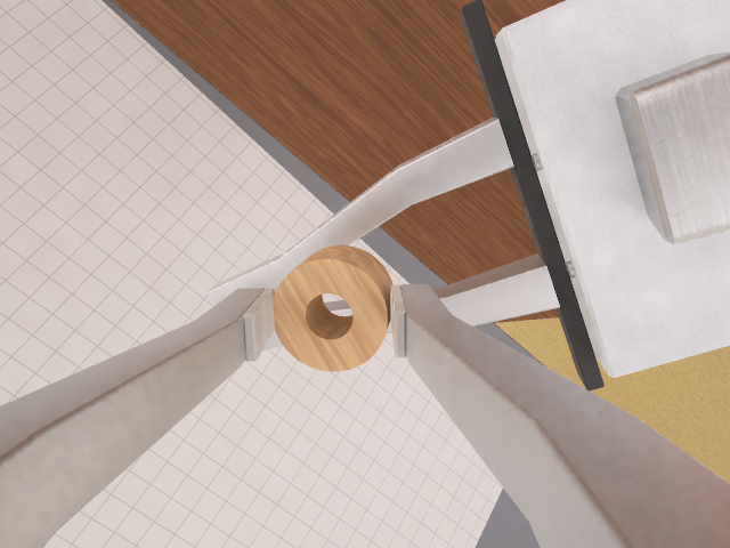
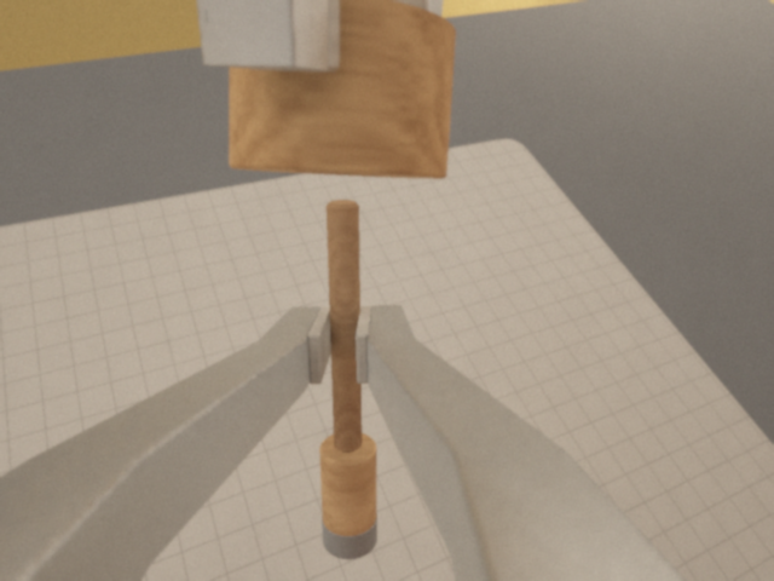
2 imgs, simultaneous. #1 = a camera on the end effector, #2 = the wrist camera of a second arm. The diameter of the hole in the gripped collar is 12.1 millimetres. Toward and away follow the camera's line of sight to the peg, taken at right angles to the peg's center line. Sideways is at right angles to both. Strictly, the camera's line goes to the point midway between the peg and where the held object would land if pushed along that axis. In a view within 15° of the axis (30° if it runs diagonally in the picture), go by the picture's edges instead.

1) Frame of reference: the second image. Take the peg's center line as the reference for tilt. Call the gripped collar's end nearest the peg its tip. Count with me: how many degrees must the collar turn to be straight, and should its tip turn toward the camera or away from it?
9 degrees, away from the camera.
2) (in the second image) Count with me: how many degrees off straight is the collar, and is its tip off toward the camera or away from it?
9 degrees, toward the camera.
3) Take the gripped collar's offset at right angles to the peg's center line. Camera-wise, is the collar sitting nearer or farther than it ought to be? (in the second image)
nearer
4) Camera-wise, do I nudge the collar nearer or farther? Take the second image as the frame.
farther
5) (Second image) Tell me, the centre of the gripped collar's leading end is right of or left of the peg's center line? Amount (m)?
0.000 m
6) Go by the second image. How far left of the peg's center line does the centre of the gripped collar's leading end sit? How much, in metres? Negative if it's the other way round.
0.000
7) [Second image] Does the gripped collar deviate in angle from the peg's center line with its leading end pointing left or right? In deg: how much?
3 degrees left
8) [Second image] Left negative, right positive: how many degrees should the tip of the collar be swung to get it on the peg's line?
3°
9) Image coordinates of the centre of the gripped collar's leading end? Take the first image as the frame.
(343, 296)
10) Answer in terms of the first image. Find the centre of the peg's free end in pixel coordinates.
(222, 343)
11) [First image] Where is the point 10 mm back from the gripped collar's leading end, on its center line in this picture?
(336, 306)
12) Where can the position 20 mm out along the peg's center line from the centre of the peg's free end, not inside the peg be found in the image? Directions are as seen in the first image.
(205, 368)
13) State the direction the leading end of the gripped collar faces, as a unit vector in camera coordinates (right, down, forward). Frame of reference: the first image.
[0.15, -0.24, 0.96]
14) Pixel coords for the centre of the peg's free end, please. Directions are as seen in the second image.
(342, 202)
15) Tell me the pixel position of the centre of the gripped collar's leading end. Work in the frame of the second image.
(339, 173)
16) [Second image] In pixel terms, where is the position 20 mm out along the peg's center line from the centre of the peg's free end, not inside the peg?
(340, 104)
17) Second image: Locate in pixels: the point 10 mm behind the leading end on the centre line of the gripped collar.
(342, 98)
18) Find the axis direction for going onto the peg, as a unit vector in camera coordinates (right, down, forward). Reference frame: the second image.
[0.00, 0.94, 0.34]
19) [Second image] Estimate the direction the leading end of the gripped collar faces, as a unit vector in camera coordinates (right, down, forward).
[-0.05, 0.98, 0.18]
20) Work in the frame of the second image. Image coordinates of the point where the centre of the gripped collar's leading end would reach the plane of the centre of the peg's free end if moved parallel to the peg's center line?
(341, 258)
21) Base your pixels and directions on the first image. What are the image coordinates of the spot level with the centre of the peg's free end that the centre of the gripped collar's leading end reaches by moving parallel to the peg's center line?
(343, 285)
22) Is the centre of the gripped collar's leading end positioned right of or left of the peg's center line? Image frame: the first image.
right
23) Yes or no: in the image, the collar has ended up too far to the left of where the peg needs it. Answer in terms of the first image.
No
